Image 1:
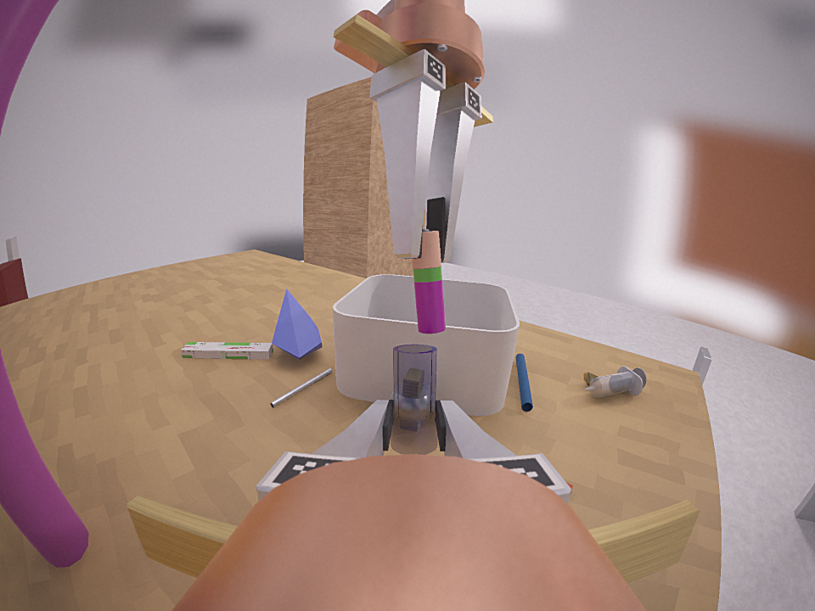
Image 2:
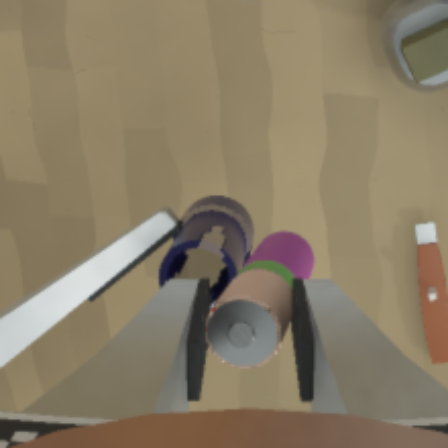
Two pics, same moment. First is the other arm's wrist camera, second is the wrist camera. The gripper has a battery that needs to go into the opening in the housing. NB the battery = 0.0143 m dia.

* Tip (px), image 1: (432, 330)
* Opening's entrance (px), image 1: (415, 348)
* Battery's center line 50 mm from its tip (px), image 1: (424, 231)
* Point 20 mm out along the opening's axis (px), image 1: (415, 304)
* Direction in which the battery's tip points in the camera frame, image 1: [0.09, 0.98, 0.19]
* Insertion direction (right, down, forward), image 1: [0.00, 1.00, 0.09]
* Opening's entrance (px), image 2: (198, 278)
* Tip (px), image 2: (284, 259)
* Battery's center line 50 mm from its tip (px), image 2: (242, 333)
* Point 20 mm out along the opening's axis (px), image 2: (187, 304)
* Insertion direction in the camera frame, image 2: [0.11, -0.06, 0.99]
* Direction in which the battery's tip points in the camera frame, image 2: [0.25, -0.06, 0.97]
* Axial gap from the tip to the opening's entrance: 5 mm
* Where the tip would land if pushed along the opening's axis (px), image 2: (285, 254)
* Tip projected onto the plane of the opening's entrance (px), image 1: (431, 340)
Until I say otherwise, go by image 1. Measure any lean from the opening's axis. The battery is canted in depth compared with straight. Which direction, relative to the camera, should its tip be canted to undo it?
Toward the camera
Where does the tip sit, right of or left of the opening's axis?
Right
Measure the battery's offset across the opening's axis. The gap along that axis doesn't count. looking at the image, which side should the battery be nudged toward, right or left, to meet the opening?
left
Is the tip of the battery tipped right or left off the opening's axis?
Right
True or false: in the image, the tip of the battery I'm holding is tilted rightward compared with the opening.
True
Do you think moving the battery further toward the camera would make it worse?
No
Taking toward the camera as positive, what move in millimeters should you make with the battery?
21 mm
